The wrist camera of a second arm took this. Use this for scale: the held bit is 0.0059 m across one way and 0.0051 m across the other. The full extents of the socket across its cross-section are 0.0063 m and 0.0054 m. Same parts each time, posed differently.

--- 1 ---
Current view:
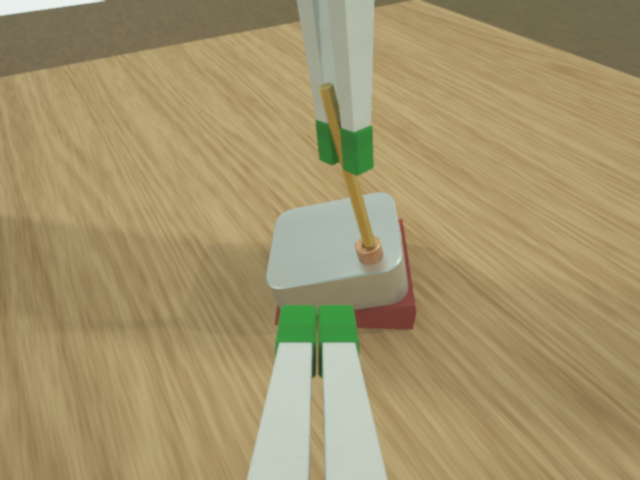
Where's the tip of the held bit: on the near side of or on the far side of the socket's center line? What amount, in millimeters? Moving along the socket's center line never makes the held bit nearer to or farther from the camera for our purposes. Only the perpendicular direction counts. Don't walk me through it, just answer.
near side, 2 mm
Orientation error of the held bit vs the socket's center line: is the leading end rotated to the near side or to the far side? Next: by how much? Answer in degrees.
near side, 2°
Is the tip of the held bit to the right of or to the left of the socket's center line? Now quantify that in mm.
right, 1 mm

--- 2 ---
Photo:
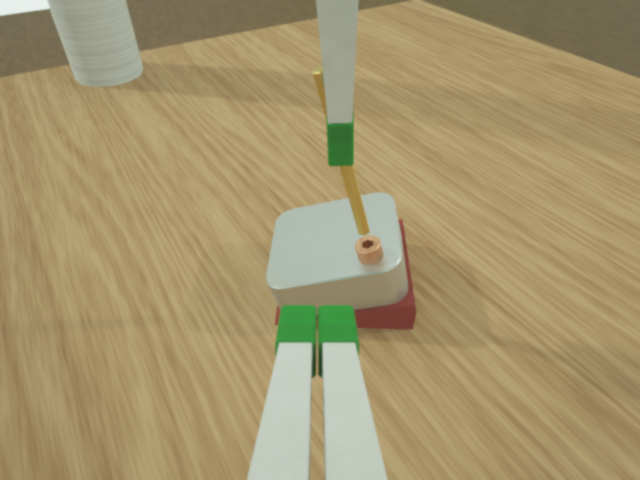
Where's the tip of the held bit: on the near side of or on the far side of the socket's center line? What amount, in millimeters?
0 mm
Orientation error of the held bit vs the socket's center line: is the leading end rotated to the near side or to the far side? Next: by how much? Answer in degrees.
0°
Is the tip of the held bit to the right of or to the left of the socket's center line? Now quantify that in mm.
0 mm
